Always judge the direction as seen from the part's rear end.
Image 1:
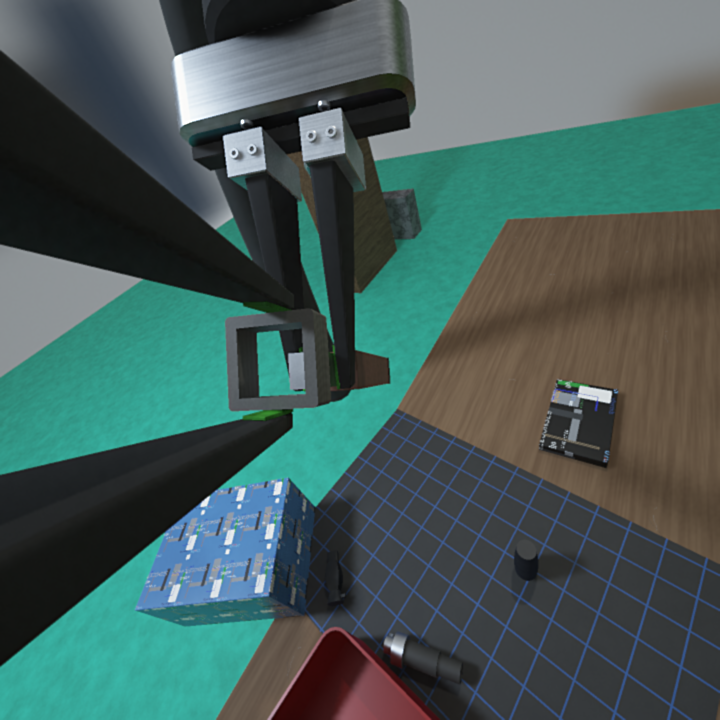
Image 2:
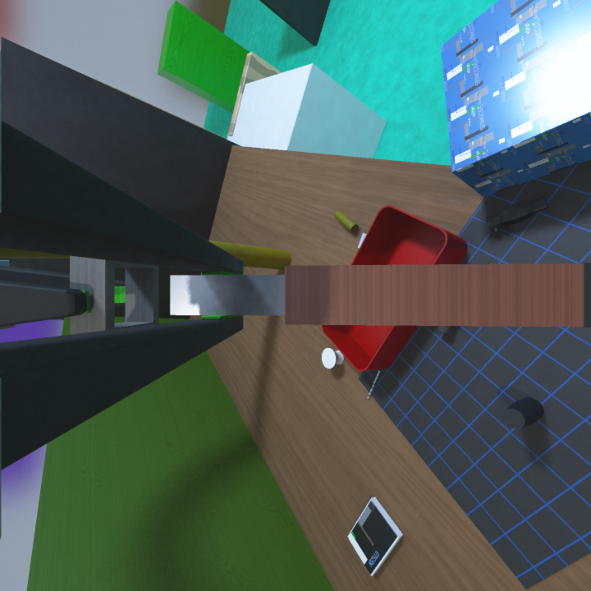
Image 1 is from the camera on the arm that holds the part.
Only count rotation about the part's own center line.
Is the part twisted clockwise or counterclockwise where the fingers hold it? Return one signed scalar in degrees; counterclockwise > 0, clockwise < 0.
+4
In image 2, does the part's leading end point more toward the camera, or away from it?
toward
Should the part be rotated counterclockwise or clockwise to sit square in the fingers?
clockwise
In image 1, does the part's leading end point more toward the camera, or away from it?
away
